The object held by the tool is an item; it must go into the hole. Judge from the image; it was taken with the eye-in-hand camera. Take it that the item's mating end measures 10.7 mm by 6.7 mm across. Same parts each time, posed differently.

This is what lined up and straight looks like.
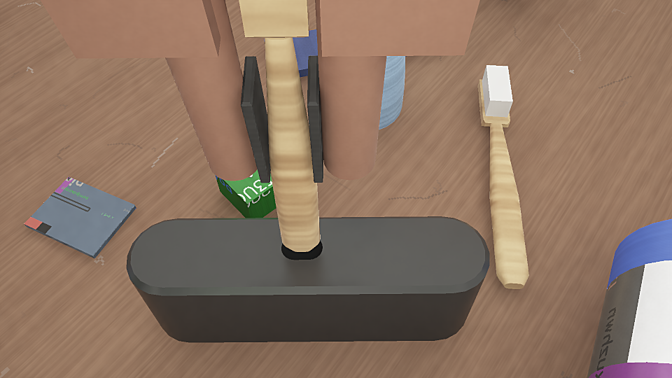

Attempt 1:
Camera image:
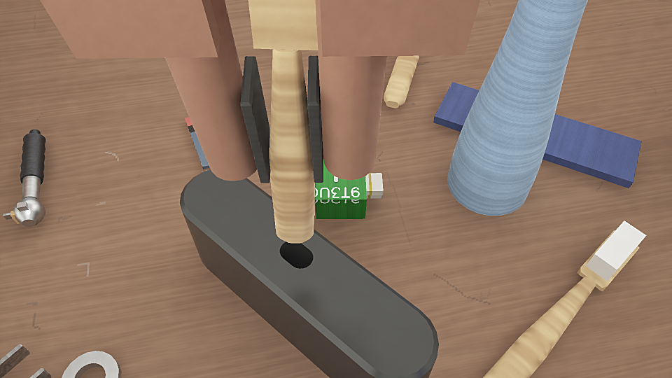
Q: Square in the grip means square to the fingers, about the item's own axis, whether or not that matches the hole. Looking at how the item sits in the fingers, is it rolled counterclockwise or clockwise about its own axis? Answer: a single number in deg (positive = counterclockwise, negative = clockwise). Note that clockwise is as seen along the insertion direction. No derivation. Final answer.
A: 0
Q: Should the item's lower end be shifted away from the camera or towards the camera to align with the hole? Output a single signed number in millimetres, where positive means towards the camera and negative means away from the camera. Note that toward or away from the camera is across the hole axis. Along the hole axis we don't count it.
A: -5.5
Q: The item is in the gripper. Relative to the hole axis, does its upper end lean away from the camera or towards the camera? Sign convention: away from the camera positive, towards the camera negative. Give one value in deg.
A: -5
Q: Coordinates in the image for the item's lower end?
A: [295, 236]
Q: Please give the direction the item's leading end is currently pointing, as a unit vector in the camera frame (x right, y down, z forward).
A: [-0.04, 0.53, 0.85]

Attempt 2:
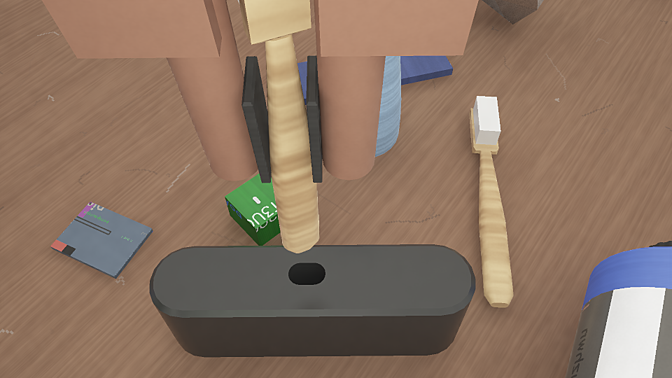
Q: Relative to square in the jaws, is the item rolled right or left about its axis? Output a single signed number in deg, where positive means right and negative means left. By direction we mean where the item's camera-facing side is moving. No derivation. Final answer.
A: 23
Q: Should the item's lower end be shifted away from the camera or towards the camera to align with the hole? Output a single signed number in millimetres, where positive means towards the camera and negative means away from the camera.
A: -2.4
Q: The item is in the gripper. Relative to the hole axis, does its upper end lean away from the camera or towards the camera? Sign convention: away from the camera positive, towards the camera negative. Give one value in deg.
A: 0
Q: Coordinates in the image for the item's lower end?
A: [301, 245]
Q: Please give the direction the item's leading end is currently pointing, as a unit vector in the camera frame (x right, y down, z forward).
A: [0.00, 0.60, 0.80]

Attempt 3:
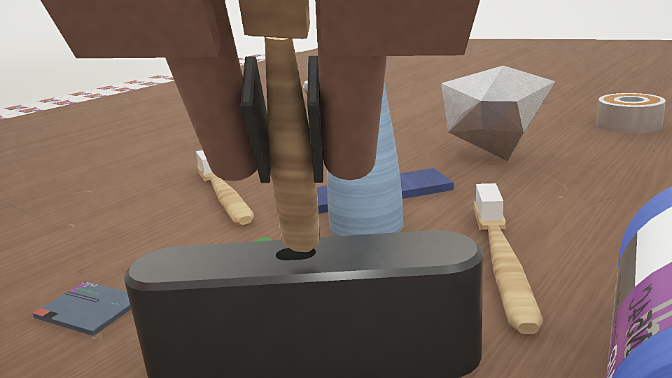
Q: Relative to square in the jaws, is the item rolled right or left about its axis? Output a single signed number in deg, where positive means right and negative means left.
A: -6
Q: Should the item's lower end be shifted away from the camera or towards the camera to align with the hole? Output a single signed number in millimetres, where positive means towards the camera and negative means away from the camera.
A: -3.2
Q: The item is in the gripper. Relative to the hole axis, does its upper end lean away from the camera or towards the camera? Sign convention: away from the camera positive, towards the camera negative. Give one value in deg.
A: -33
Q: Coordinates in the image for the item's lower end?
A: [301, 245]
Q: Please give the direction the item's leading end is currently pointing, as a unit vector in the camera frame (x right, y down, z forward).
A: [0.00, 0.60, 0.80]

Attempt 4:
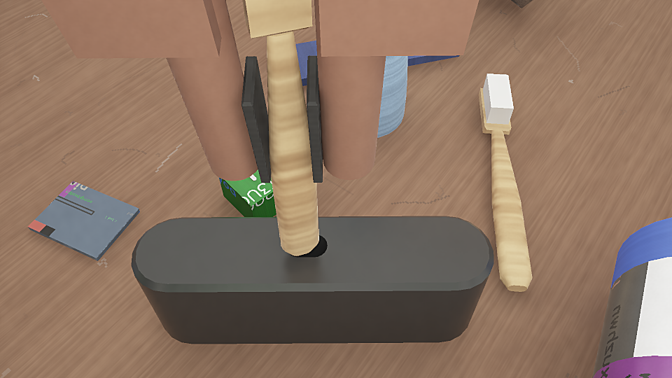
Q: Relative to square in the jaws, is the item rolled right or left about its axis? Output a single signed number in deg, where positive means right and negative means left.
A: 17
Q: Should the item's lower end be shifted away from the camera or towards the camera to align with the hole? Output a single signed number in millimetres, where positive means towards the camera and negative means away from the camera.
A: -1.7
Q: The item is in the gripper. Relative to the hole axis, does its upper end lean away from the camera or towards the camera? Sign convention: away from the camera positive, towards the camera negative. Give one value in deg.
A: -1
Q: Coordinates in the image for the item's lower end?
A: [300, 248]
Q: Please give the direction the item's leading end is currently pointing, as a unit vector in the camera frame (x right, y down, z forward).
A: [0.00, 0.62, 0.79]

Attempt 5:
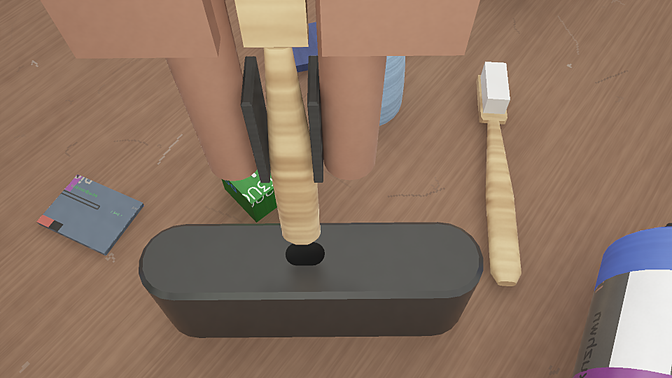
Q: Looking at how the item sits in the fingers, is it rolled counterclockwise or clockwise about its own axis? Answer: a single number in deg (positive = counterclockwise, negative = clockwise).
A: 0
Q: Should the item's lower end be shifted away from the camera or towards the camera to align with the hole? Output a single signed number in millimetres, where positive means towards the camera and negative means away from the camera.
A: 0.3
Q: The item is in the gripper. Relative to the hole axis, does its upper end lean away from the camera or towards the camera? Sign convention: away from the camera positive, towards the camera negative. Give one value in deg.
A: 0
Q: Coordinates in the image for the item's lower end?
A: [302, 238]
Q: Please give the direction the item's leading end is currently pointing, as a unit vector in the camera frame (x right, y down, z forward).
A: [0.01, 0.54, 0.84]

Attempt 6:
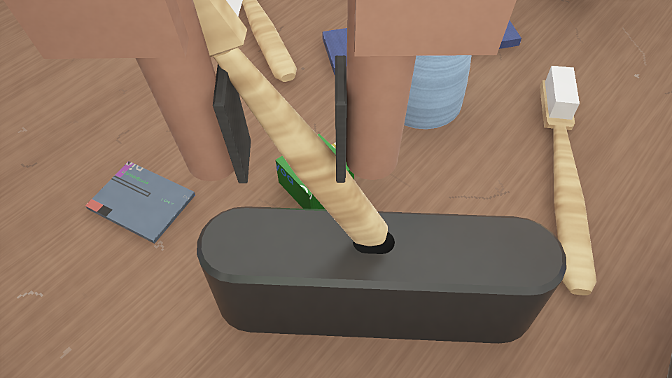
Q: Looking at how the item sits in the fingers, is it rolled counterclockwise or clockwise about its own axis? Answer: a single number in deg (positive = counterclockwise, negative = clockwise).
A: -6
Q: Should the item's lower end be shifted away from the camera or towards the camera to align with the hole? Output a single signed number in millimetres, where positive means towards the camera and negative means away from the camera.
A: 0.0
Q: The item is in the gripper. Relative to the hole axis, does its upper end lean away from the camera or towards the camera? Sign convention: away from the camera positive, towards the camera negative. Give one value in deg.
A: -3
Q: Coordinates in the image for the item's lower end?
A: [375, 239]
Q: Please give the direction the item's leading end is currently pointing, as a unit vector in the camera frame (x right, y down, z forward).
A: [0.43, 0.54, 0.73]

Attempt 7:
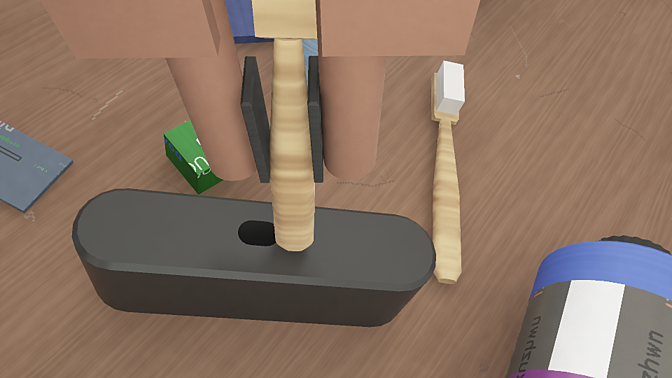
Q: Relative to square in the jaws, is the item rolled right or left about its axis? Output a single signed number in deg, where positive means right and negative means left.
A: 0
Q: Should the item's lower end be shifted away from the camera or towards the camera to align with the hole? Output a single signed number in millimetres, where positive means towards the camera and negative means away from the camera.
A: -1.6
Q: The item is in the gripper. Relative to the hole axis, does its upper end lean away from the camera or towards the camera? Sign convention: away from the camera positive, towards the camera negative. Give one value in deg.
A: 4
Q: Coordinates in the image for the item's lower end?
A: [294, 244]
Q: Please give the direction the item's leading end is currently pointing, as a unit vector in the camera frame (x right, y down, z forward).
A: [-0.05, 0.59, 0.81]
